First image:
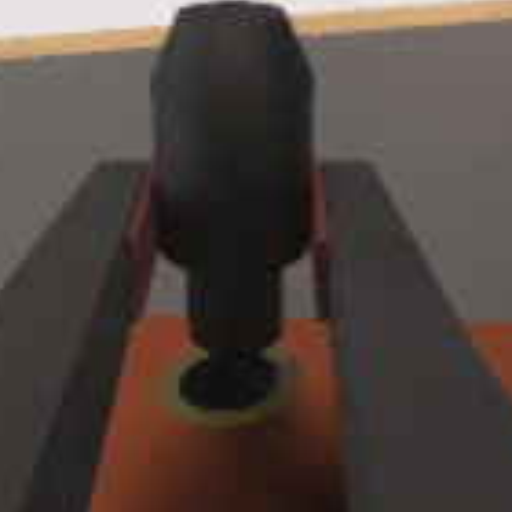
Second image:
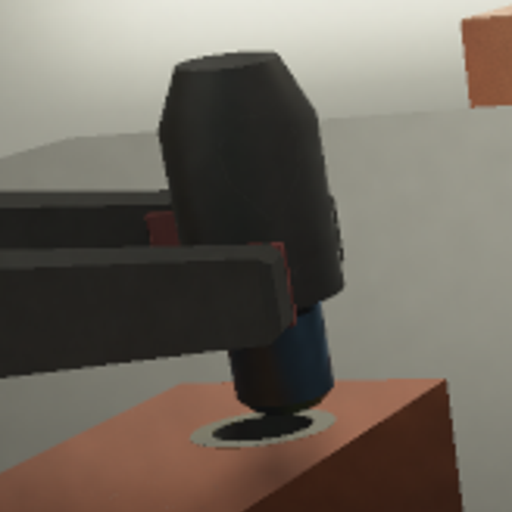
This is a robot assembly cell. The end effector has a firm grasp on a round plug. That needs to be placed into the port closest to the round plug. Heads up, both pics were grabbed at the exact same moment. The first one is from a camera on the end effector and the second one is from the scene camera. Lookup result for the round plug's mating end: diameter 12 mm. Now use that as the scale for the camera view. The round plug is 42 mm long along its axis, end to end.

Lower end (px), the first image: (236, 340)
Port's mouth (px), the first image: (229, 380)
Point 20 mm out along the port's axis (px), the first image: (210, 235)
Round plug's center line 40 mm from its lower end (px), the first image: (231, 27)
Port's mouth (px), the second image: (263, 428)
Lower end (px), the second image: (288, 403)
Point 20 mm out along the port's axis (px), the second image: (238, 268)
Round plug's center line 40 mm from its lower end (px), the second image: (229, 76)
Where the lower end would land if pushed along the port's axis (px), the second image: (291, 428)
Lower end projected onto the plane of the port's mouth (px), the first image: (238, 361)
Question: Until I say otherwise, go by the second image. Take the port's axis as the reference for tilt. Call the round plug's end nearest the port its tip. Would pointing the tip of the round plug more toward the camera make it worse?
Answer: No
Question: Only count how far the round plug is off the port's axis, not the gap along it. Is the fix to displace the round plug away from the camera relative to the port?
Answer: Yes
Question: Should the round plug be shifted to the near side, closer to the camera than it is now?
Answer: No
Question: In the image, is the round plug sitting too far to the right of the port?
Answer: Yes
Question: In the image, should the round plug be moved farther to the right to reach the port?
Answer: No
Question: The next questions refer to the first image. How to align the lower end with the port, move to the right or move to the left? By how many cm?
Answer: Left, 0.1 cm
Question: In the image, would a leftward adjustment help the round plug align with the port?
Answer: Yes
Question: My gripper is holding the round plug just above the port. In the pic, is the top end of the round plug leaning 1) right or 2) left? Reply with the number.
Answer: 1
